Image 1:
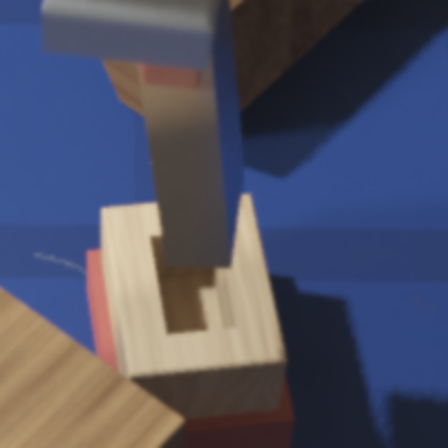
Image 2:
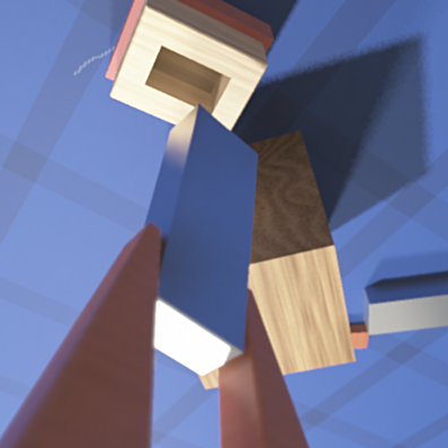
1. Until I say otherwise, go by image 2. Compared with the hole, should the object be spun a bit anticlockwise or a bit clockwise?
anticlockwise
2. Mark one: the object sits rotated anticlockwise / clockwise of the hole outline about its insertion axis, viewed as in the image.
clockwise
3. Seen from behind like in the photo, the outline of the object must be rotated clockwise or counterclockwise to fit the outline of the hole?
counterclockwise
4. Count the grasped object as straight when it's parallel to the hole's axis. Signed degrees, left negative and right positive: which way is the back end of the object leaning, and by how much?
-7°
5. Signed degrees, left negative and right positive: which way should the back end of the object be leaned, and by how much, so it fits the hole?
+7°
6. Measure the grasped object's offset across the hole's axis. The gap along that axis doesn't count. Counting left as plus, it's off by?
-6 mm
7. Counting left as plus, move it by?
6 mm
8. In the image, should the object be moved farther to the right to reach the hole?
No
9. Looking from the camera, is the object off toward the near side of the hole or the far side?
Far side
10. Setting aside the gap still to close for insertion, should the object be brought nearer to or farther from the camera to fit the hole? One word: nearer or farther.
nearer
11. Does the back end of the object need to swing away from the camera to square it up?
No
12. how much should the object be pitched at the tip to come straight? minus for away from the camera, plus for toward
-4°
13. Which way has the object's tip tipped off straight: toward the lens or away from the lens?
Toward the lens, by 4°.
